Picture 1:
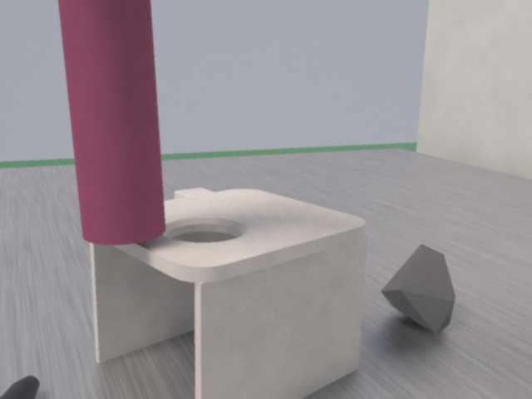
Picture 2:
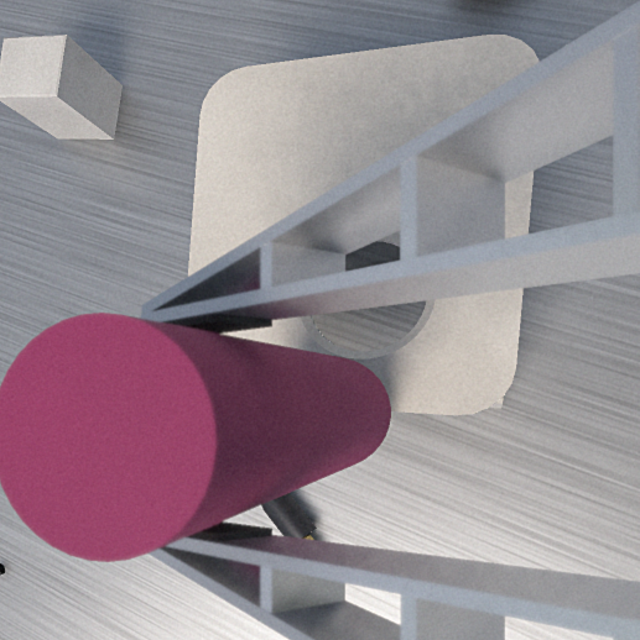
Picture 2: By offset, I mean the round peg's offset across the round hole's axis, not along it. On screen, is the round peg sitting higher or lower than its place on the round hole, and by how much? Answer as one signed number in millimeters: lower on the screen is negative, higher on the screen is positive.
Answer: -29 mm
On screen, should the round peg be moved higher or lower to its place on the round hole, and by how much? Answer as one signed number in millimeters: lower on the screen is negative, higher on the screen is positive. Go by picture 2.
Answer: +29 mm
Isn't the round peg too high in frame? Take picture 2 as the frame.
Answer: No
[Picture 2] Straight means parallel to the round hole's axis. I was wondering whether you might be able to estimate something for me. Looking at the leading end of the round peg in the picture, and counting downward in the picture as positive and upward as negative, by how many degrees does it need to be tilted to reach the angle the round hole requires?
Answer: +2°
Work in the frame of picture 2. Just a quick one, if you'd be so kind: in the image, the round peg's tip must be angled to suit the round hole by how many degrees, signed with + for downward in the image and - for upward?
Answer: +2°
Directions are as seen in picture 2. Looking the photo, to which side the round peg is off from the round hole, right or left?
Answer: Left
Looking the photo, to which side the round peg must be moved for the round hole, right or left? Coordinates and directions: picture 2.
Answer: Right
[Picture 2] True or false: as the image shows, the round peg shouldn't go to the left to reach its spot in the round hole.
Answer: True
